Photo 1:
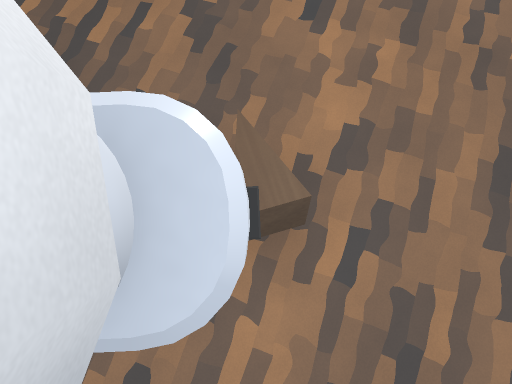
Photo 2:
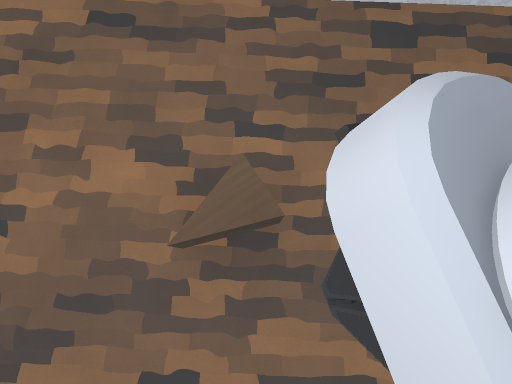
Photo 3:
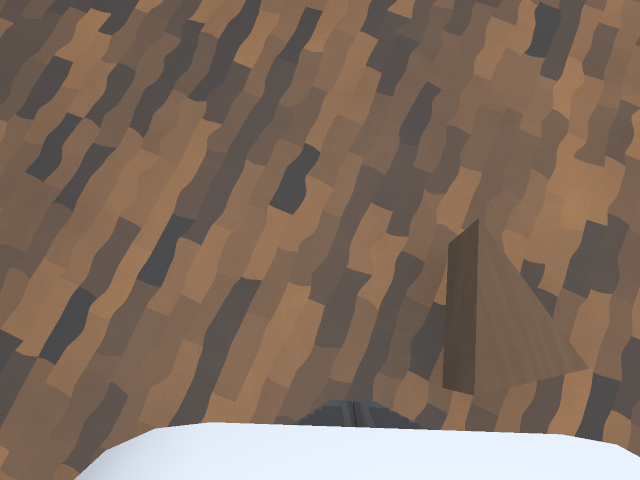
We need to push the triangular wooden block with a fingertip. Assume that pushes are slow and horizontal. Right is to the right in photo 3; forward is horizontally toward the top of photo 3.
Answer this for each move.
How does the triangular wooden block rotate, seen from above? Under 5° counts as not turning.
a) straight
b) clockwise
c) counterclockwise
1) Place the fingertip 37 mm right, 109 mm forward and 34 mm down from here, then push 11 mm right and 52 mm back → a
